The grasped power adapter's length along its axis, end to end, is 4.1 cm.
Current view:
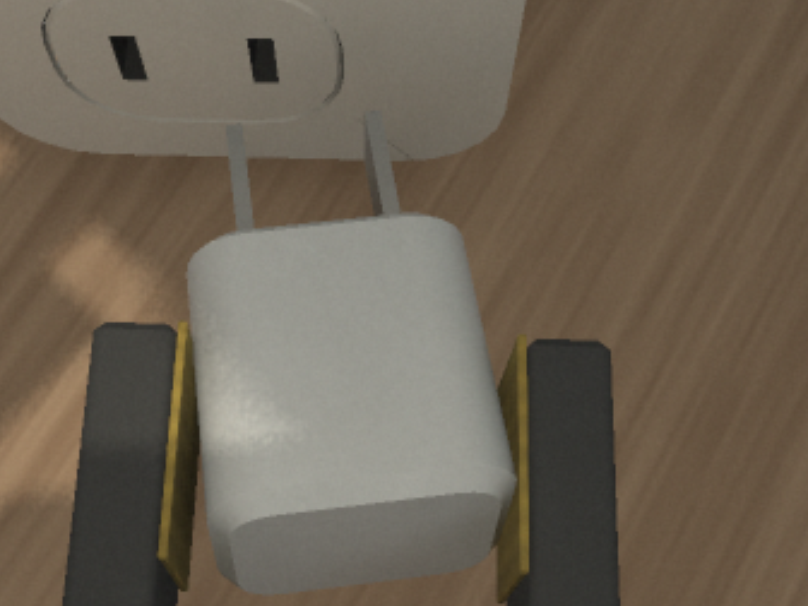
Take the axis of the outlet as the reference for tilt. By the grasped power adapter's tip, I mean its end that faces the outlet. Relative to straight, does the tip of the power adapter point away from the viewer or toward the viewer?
away
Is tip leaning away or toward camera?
away
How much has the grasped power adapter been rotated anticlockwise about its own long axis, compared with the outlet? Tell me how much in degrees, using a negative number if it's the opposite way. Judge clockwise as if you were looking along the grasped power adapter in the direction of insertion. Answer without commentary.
-2
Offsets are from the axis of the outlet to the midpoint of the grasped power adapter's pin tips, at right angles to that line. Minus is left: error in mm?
10.6 mm
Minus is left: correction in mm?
-10.6 mm
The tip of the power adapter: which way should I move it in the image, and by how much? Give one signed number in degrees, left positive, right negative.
-8°
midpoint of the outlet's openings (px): [196, 60]
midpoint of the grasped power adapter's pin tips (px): [304, 138]
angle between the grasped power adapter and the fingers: 15°
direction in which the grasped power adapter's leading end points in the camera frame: [-0.13, -0.85, 0.50]
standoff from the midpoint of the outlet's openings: 7.2 mm
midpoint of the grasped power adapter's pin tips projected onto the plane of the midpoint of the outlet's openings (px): [307, 72]
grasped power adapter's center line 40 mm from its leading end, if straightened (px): [280, 564]
